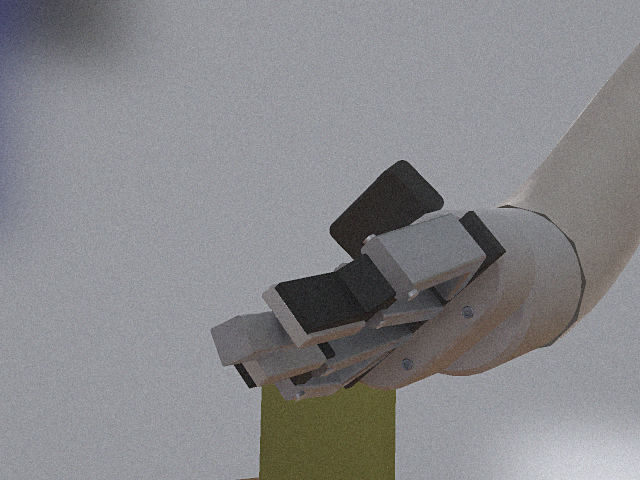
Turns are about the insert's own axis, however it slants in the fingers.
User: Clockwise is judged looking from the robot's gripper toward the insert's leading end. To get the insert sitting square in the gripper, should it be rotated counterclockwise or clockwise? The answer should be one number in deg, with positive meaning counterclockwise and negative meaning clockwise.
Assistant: -16
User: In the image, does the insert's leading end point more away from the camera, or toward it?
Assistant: toward
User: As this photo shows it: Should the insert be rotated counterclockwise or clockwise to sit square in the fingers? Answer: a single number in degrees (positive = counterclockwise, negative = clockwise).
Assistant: +16
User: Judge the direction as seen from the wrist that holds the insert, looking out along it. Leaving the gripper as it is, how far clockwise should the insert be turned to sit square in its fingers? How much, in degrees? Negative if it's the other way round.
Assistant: +16
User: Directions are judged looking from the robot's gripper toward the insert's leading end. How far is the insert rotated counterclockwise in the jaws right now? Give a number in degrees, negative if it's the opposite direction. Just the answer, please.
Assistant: +16
